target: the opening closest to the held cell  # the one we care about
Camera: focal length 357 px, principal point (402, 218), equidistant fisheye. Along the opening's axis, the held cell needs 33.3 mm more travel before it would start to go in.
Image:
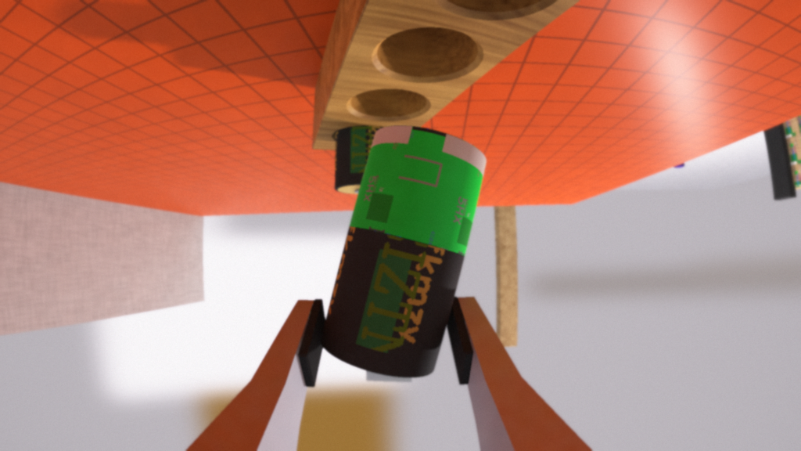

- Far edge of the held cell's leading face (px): (430, 164)
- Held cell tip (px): (430, 148)
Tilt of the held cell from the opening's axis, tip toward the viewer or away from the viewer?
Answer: Away
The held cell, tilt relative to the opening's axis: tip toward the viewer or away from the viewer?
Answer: Away
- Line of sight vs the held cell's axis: 72.2 degrees
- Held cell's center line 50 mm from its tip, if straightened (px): (434, 323)
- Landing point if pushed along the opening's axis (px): (425, 50)
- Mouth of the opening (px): (427, 58)
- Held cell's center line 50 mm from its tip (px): (386, 319)
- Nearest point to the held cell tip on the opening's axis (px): (432, 153)
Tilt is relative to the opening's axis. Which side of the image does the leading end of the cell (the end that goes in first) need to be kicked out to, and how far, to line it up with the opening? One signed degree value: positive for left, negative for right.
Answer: 15.4°
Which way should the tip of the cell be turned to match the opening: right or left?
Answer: Left
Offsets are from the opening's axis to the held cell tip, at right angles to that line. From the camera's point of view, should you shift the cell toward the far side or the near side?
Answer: The far side
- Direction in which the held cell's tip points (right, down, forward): [0.25, -0.96, 0.10]
